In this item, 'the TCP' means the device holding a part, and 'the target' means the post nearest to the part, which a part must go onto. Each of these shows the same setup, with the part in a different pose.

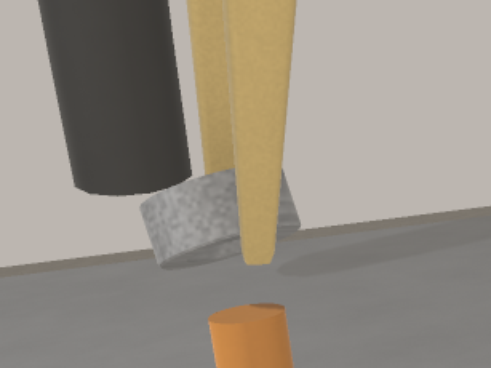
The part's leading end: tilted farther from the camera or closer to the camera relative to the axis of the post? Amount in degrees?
17° closer

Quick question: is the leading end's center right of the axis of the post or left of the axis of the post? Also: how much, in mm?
0.6 mm left

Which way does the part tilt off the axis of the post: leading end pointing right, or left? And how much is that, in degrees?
9° right

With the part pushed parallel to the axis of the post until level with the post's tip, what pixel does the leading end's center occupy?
[241, 305]

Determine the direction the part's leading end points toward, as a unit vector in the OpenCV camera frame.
[0.31, 0.95, 0.02]

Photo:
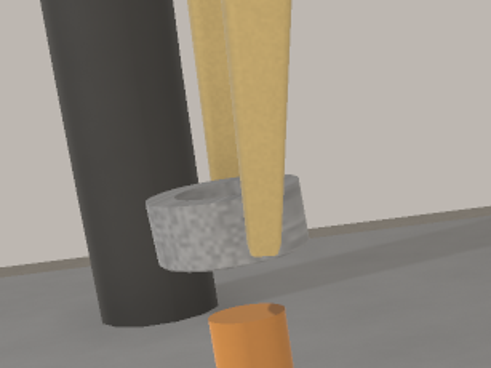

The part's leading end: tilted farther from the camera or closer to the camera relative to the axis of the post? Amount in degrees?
2° farther

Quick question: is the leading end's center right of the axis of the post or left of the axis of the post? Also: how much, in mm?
0.2 mm left

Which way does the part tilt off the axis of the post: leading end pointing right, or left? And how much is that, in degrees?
2° right

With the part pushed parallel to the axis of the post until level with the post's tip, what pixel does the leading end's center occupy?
[245, 310]

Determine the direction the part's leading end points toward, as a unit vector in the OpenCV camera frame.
[0.12, 0.94, 0.32]
